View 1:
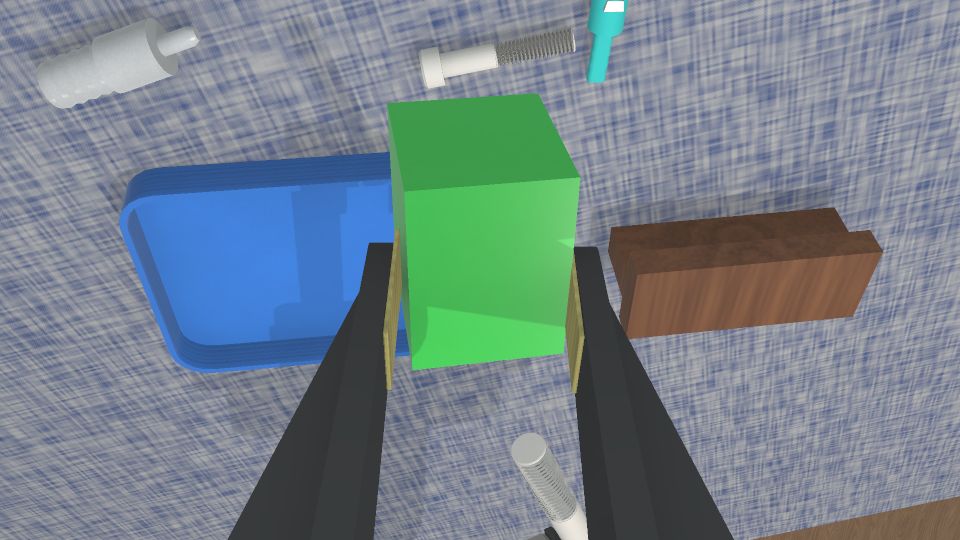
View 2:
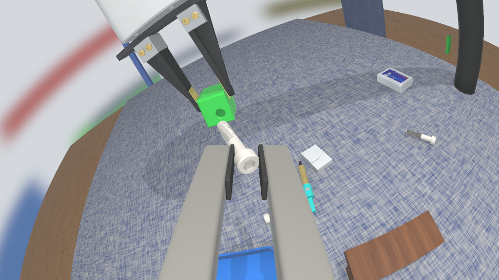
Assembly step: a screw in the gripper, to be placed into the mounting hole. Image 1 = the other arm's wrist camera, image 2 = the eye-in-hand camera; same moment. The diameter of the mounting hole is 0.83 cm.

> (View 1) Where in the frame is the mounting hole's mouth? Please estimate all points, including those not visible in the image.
[490, 301]

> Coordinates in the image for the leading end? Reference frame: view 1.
[527, 447]

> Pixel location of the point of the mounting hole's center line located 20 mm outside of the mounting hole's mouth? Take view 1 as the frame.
[488, 378]

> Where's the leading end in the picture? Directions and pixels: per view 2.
[222, 125]

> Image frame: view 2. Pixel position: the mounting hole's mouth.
[220, 113]

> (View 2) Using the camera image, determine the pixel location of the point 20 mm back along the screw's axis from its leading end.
[231, 138]

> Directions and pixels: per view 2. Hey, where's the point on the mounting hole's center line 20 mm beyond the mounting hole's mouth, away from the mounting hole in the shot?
[217, 124]

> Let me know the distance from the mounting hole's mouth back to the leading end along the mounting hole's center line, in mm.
36.0

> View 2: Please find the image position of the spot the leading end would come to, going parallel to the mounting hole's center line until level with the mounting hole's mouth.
[226, 105]

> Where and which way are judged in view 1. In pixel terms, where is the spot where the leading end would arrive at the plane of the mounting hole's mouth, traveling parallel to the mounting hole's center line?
[537, 315]

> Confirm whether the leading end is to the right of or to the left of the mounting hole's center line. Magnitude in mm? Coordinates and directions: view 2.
3.6 mm right

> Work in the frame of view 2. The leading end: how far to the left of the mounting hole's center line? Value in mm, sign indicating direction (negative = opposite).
-3.6

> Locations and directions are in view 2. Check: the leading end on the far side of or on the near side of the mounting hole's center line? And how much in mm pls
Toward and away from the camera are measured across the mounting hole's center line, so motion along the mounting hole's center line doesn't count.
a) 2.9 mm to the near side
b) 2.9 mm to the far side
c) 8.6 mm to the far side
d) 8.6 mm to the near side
d

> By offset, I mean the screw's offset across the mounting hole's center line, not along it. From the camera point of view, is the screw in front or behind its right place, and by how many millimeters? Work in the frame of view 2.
In front, 8.6 mm

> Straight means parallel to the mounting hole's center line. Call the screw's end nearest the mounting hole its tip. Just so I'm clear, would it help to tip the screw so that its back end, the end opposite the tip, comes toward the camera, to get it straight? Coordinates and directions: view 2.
No

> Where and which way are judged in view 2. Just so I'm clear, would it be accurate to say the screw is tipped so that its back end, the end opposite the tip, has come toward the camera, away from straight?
Yes

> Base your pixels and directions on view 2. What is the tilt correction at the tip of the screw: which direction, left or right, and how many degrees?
Right, 20°
